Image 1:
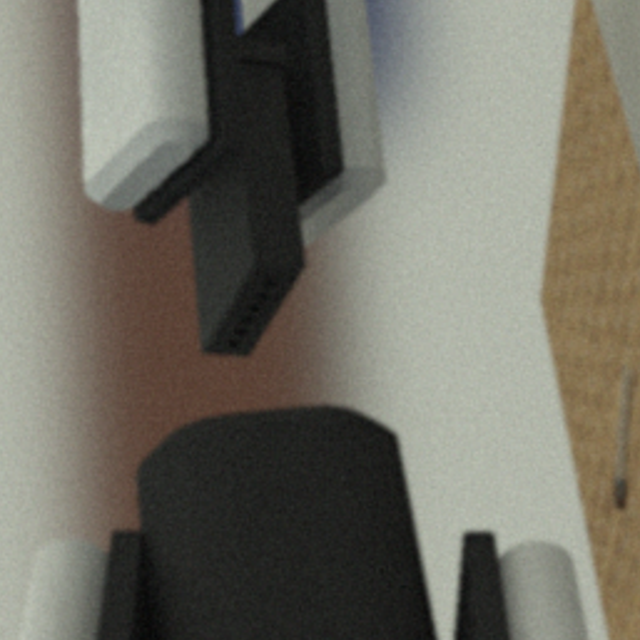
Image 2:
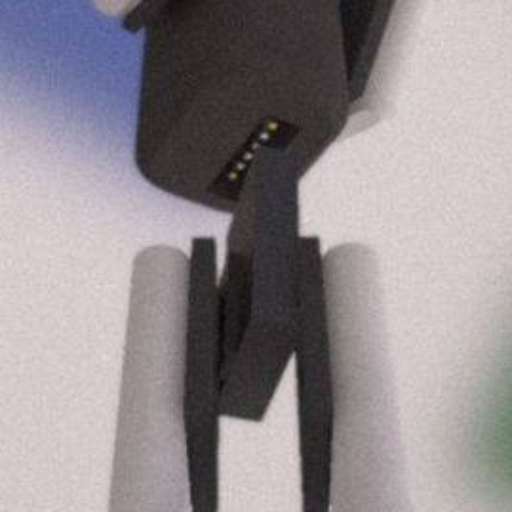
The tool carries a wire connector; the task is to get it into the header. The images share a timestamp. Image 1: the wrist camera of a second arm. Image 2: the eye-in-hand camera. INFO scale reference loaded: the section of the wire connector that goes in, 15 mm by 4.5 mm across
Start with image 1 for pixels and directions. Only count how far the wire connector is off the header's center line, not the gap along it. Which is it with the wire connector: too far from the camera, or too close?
Too close to the camera, 6.5 mm.

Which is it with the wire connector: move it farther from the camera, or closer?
Move it farther from the camera, 6.5 mm.

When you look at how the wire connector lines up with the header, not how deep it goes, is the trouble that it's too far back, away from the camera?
No

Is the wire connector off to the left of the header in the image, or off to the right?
It's off to the right.

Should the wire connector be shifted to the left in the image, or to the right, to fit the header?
It should be shifted to the left.

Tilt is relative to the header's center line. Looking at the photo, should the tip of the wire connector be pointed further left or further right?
It should be pointed further right.

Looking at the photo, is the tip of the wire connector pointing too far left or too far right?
It's pointing too far left.
